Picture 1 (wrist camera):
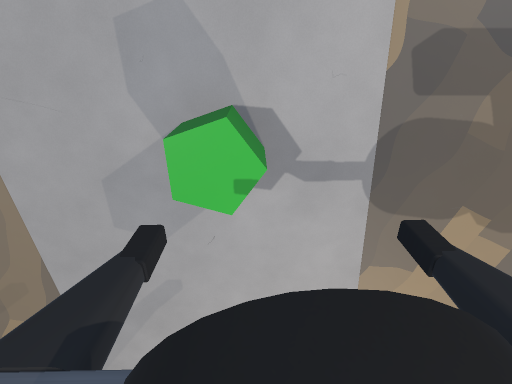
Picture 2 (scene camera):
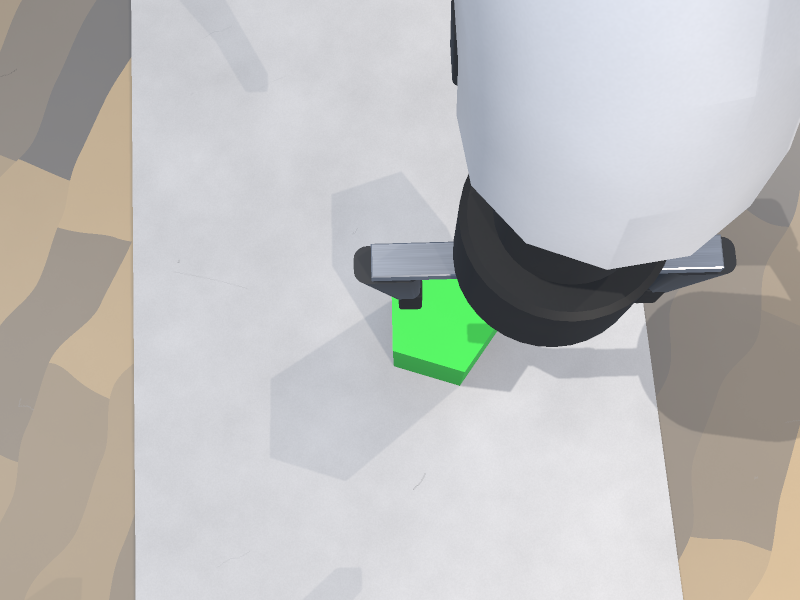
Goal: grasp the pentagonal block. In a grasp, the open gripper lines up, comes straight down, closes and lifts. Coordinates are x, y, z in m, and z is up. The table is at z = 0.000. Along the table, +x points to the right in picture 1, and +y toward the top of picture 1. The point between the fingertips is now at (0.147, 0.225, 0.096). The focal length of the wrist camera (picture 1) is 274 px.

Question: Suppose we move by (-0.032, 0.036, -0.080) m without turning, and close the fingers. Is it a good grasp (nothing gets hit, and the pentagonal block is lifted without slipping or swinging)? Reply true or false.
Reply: false
